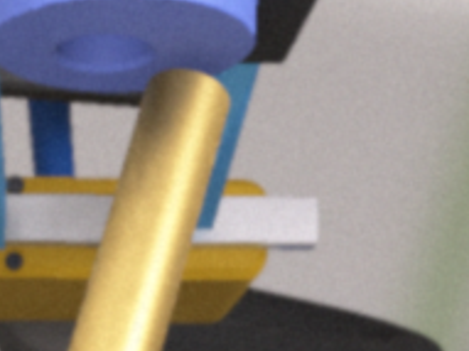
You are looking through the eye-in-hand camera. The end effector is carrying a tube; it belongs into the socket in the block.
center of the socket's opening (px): (103, 54)
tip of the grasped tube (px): (187, 96)
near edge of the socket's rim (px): (101, 36)
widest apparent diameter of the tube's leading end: 86 px
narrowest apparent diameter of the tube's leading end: 51 px
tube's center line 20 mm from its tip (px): (152, 220)
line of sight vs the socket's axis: 71°
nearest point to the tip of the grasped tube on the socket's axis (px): (102, 84)
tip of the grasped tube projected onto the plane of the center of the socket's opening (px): (188, 67)

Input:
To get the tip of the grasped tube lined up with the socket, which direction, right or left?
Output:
left

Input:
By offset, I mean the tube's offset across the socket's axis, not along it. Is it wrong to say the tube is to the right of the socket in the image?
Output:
No

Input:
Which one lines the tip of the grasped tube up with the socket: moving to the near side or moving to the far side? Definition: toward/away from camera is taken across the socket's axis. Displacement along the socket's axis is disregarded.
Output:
near side

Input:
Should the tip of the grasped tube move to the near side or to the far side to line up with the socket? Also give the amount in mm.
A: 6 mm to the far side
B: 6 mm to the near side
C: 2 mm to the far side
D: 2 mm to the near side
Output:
B

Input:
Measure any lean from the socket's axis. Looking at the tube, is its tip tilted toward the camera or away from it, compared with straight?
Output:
away

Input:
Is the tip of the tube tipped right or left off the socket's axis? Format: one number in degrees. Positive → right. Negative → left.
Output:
14
